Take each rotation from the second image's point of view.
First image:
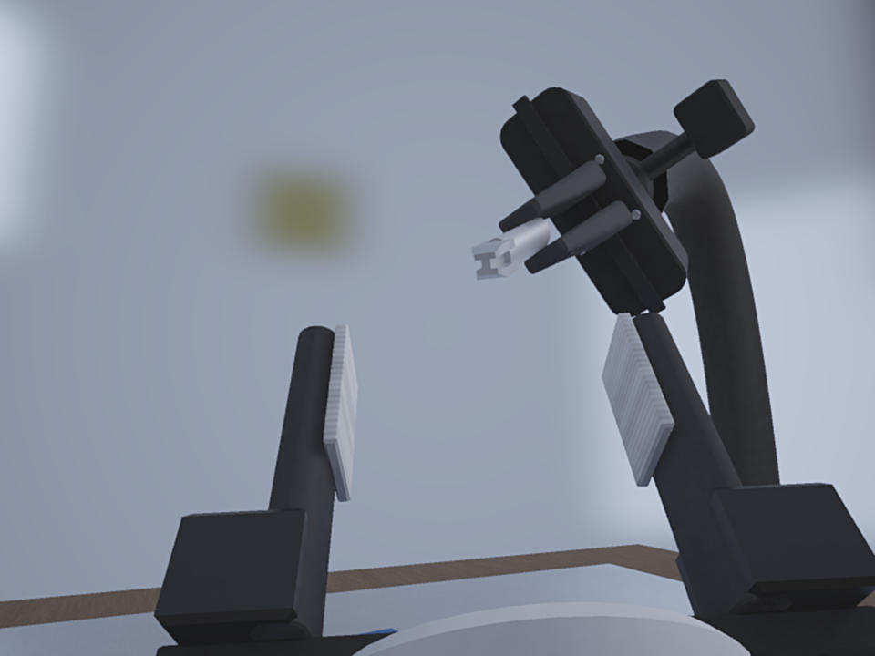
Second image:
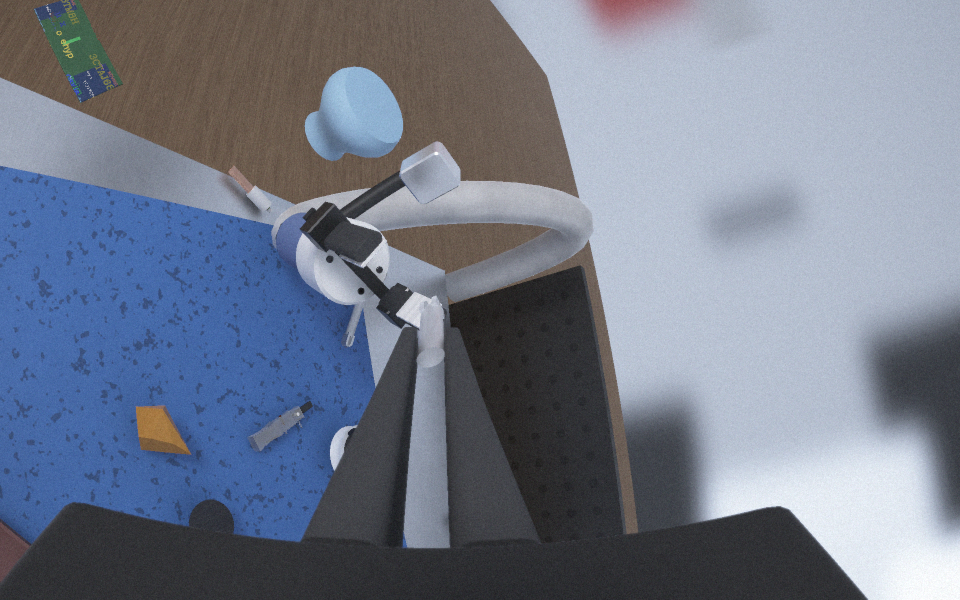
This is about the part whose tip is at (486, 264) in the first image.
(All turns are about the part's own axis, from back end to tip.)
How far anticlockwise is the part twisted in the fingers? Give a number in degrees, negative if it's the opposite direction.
26
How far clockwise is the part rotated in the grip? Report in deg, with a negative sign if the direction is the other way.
-26
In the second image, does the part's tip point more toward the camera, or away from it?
Away
